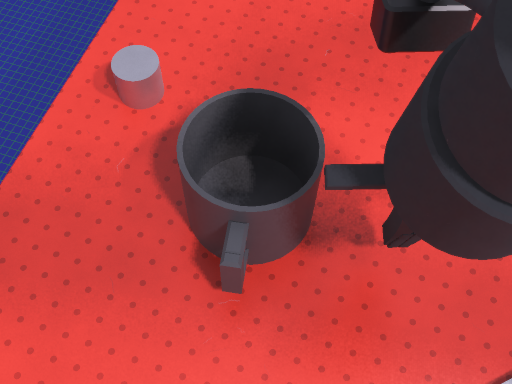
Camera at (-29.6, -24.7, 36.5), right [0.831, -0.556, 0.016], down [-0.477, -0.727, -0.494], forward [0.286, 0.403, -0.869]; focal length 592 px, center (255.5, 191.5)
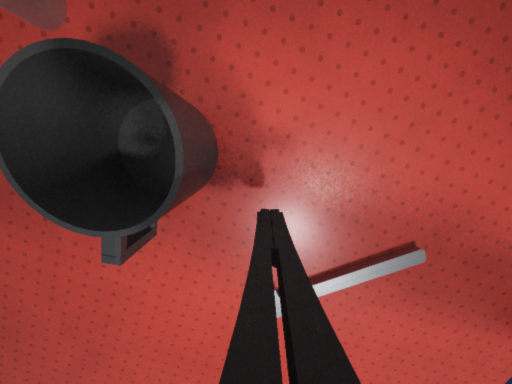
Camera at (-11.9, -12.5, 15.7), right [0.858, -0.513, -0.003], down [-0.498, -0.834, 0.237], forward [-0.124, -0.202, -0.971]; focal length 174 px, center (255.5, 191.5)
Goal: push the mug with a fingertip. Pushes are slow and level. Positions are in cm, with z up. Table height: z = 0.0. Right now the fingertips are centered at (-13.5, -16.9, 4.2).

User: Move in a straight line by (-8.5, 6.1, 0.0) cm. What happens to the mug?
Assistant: It slides, and turns clockwise by about 30° (seen from above).

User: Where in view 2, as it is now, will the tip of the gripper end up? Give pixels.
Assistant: (118, 205)

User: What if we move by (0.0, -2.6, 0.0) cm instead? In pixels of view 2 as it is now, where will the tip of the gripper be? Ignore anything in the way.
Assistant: (286, 246)

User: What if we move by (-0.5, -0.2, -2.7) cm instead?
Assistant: (262, 210)

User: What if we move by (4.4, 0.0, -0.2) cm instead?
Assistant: (325, 185)

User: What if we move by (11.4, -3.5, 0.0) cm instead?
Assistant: (445, 178)

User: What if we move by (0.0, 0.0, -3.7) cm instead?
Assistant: (266, 201)
